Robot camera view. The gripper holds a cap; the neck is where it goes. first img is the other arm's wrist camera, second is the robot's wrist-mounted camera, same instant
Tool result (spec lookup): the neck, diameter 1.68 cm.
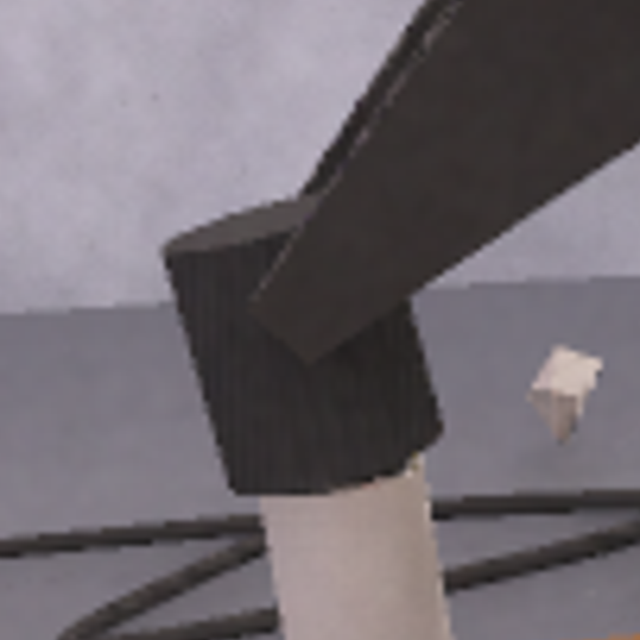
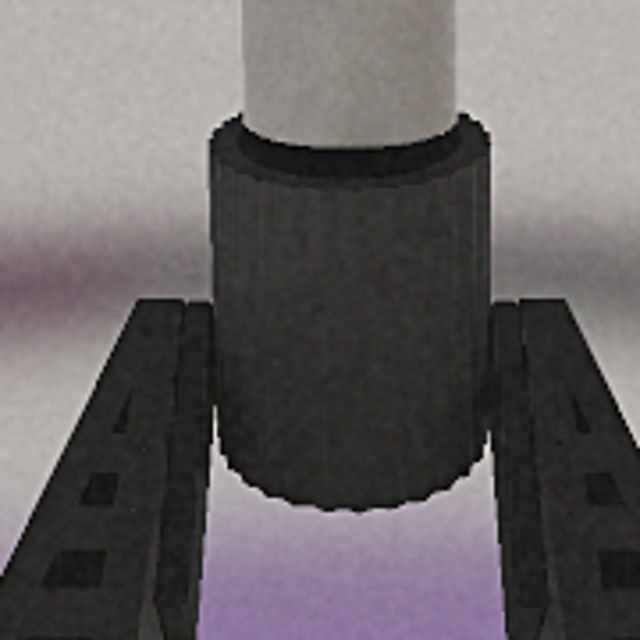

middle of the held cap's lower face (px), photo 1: (336, 457)
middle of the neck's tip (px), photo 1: (339, 469)
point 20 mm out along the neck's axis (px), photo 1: (306, 277)
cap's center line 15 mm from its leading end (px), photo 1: (297, 317)
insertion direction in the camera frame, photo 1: [0.16, 0.92, 0.35]
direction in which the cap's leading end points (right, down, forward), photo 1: [0.25, 0.90, 0.35]
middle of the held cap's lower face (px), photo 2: (349, 137)
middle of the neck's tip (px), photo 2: (350, 122)
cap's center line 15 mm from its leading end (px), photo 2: (351, 313)
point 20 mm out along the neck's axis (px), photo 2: (351, 367)
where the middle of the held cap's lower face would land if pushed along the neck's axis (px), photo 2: (349, 121)
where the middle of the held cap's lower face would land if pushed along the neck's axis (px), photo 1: (338, 469)
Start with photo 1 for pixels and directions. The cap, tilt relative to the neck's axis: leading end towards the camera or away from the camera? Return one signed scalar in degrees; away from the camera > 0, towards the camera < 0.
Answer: 0
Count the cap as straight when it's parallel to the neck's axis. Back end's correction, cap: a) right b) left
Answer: a
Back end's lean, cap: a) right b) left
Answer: b
